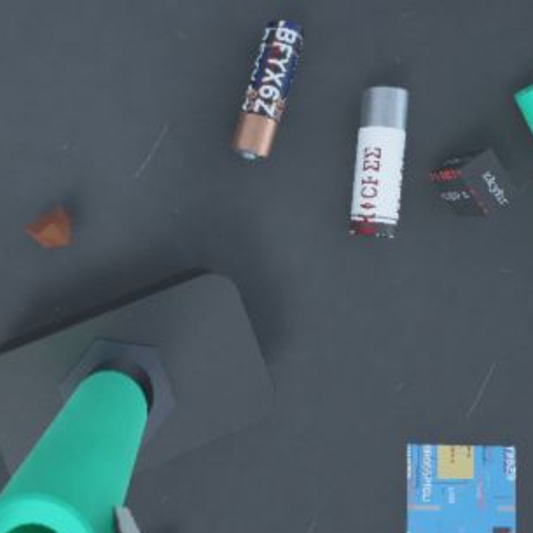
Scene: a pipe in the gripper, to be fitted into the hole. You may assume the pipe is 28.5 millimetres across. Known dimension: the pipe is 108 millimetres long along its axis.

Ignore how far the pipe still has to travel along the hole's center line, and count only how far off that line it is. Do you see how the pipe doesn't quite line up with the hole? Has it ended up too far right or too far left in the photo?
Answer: It's ended up too far left.
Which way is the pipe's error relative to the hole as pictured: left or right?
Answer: Left
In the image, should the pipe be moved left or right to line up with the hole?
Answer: Right
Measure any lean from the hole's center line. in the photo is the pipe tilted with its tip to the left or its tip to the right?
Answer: right
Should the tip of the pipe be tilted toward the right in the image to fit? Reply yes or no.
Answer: no
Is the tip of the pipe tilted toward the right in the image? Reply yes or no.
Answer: yes
